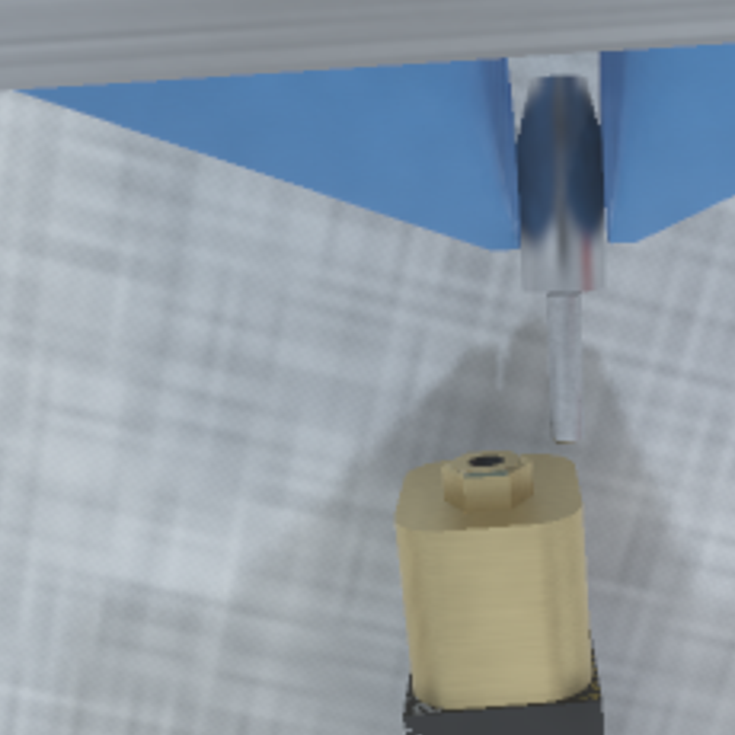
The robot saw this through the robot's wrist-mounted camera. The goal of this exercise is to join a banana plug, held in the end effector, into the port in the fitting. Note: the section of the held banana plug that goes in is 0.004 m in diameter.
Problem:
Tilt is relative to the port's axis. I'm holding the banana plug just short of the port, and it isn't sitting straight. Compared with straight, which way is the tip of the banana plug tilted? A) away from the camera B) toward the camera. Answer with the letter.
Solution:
B

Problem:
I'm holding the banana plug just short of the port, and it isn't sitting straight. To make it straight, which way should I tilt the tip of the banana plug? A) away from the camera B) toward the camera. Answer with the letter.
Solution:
A

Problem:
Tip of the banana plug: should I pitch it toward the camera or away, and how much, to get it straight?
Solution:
Away, 3°

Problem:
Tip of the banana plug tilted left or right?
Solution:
Left

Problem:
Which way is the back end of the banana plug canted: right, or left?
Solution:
It's canted right.

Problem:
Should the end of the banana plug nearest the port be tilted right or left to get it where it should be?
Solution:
right

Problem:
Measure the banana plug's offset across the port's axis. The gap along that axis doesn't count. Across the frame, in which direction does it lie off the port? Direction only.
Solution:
right
